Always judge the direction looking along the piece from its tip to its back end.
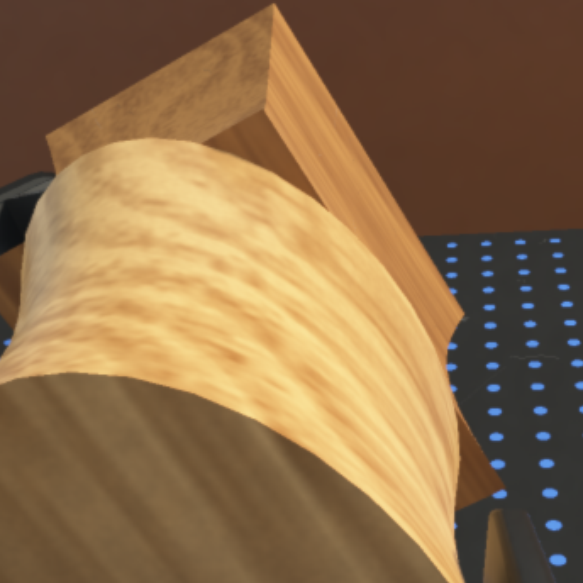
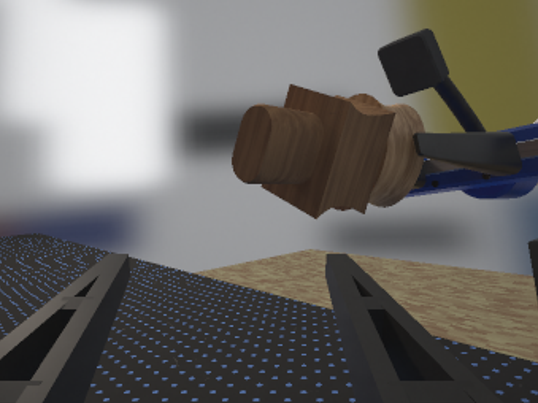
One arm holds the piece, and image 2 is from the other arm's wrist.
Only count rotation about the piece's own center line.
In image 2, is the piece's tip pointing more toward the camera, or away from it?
Toward
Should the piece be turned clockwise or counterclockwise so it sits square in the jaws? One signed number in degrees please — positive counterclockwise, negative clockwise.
31
